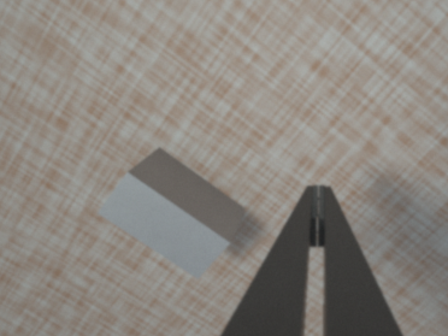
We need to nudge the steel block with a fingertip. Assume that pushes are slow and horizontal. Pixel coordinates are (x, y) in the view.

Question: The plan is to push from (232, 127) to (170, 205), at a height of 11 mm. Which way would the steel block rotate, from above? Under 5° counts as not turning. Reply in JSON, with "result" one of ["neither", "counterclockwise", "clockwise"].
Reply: {"result": "counterclockwise"}
